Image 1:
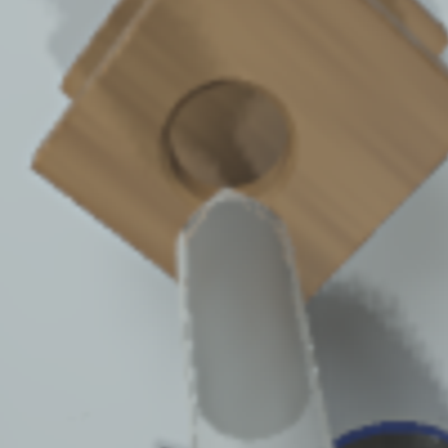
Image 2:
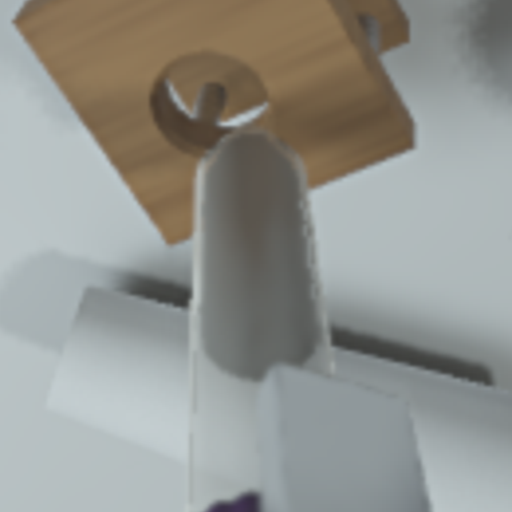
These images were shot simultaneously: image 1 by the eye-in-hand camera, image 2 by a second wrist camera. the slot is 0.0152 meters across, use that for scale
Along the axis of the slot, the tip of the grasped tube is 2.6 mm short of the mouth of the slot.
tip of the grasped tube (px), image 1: [226, 201]
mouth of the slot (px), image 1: [228, 150]
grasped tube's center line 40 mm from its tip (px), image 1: [252, 393]
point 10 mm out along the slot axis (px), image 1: [227, 180]
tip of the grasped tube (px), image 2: [248, 132]
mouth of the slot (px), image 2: [213, 107]
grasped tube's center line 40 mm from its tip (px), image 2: [259, 333]
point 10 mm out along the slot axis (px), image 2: [202, 146]
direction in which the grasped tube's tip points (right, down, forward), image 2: [-0.02, -0.42, 0.91]
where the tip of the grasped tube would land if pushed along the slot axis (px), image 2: [250, 122]
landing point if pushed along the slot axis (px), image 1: [226, 193]
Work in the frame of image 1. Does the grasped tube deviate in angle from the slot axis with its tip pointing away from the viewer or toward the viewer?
toward
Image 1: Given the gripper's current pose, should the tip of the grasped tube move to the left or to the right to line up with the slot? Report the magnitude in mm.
right, 0.1 mm
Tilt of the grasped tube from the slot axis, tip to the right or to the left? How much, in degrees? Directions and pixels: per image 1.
left, 5 deg
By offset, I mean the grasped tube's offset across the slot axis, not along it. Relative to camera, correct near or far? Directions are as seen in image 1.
Near
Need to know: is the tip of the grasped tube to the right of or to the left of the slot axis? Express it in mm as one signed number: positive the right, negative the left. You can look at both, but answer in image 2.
5.4
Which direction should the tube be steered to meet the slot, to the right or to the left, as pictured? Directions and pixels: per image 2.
It should be steered to the left.
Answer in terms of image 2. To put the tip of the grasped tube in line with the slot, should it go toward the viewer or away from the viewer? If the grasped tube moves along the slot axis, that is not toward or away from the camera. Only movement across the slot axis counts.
toward
